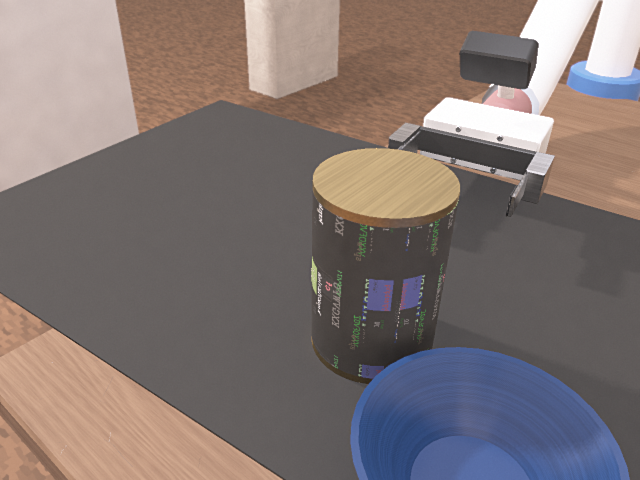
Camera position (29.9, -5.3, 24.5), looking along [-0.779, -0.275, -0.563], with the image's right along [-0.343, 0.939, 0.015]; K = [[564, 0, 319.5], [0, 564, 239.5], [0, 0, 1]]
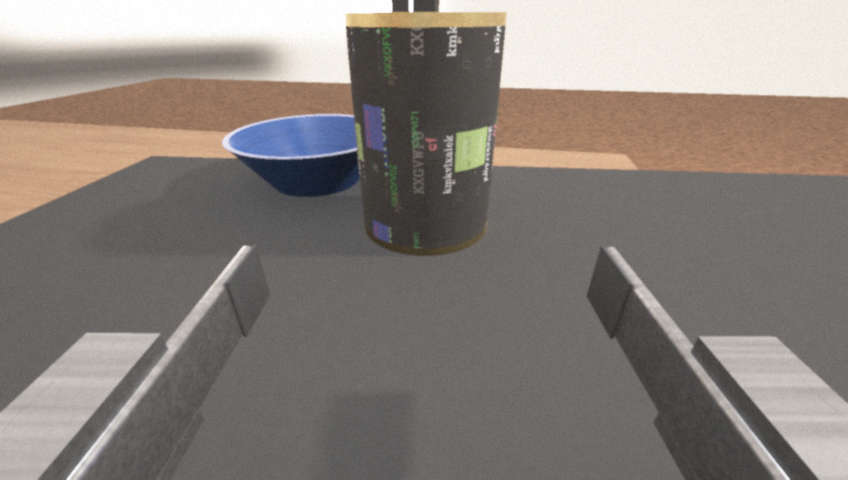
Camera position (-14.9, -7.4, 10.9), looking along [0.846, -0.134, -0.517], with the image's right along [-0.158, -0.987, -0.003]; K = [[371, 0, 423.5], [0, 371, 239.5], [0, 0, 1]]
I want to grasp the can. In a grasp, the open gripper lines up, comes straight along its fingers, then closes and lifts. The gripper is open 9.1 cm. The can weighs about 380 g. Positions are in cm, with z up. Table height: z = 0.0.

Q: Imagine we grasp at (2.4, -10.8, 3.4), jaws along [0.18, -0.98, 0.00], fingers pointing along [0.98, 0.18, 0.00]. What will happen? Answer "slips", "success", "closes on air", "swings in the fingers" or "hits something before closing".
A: slips
